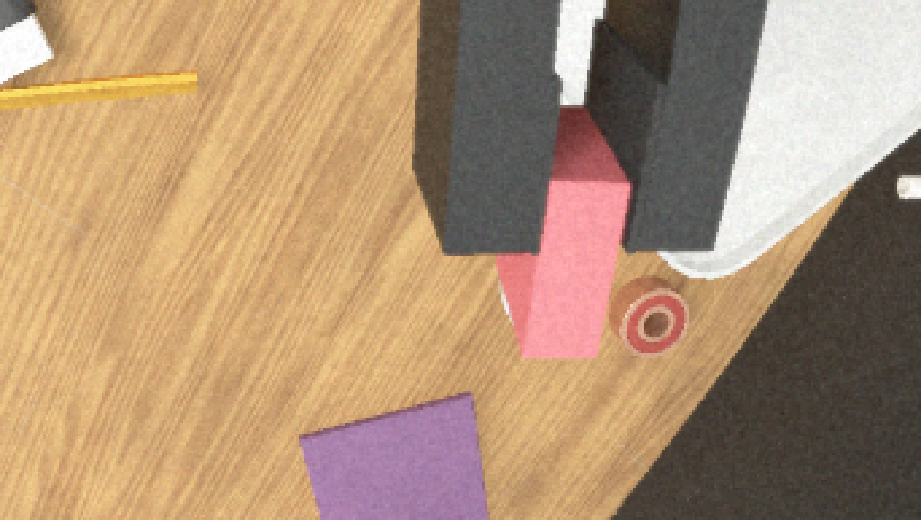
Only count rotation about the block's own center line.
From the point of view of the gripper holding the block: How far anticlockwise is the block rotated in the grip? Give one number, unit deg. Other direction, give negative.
-4
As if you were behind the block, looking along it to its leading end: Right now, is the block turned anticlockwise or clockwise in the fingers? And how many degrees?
Clockwise, 4°
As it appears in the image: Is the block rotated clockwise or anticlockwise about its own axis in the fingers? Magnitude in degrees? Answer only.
Clockwise, 4°
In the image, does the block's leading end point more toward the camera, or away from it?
Away
